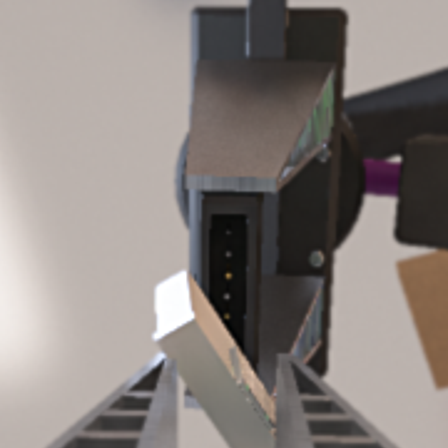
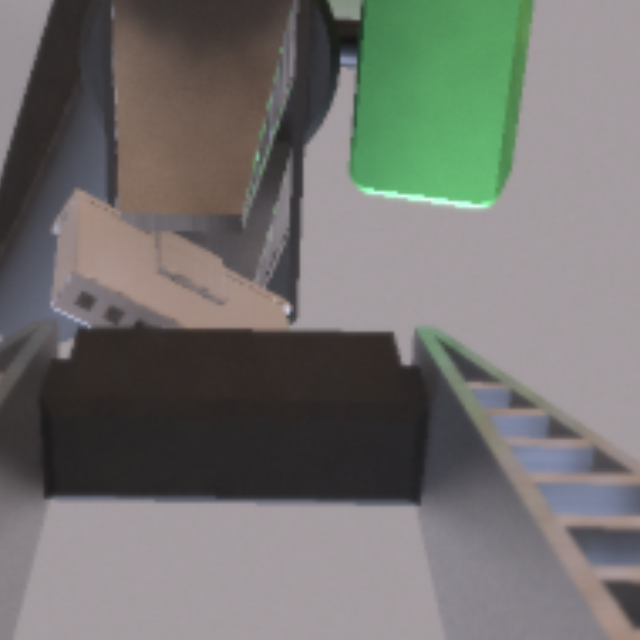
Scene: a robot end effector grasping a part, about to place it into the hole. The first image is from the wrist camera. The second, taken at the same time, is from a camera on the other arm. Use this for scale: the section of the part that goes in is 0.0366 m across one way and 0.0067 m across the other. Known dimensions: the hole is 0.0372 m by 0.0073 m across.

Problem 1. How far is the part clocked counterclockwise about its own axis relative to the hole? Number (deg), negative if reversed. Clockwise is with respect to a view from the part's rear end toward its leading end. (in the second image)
+32

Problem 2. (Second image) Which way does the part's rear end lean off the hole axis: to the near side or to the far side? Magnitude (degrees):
near side, 5 degrees

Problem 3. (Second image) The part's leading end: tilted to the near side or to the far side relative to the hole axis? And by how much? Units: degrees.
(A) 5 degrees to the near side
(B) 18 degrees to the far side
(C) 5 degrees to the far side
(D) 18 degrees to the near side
C

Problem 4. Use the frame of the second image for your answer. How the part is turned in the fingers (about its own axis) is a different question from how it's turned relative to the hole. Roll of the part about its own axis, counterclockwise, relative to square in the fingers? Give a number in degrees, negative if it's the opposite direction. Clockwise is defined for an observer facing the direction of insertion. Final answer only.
+31

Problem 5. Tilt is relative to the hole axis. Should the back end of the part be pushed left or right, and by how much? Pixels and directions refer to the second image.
Right, 6°

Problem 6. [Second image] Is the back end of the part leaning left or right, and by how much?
Left, 6°

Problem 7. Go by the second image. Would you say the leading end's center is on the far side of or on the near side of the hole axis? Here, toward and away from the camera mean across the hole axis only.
far side
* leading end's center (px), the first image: x=222, y=355
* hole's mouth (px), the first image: x=227, y=308
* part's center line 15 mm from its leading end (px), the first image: x=229, y=390
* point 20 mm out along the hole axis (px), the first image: x=226, y=340
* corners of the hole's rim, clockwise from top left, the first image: x=209, y=213, x=248, y=214, x=243, y=397, x=207, y=397
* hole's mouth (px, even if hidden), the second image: x=235, y=365
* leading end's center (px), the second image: x=181, y=349
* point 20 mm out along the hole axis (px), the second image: x=236, y=305
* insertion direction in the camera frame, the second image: [0.00, 0.40, -0.91]
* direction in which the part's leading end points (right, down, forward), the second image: [0.09, 0.49, -0.87]
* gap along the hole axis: 6 mm
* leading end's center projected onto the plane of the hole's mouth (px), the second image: x=179, y=369
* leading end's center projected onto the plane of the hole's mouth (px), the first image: x=222, y=344
